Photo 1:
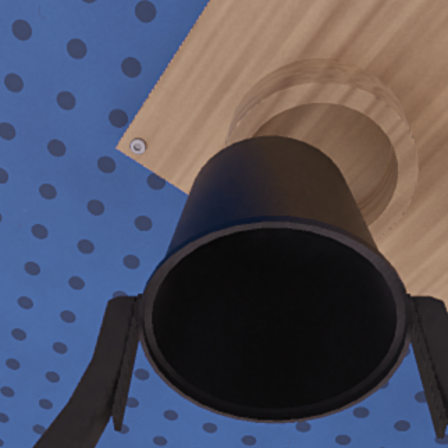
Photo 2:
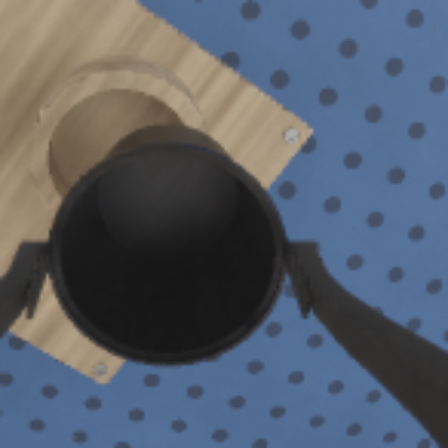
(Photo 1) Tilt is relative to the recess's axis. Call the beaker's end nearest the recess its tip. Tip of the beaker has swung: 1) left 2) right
1
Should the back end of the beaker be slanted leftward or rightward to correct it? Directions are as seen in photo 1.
It should be slanted leftward.
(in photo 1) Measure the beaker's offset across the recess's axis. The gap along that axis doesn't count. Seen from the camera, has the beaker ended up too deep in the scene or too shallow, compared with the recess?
Too shallow
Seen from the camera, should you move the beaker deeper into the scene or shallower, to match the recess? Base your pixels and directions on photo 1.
Deeper
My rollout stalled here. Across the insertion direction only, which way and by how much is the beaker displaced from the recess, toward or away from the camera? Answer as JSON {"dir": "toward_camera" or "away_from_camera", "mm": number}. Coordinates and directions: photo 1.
{"dir": "toward_camera", "mm": 2}
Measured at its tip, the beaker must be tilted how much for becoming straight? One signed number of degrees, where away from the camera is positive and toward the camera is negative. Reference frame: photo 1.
+4°
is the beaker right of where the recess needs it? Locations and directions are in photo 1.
no
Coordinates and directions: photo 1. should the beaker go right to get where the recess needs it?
yes
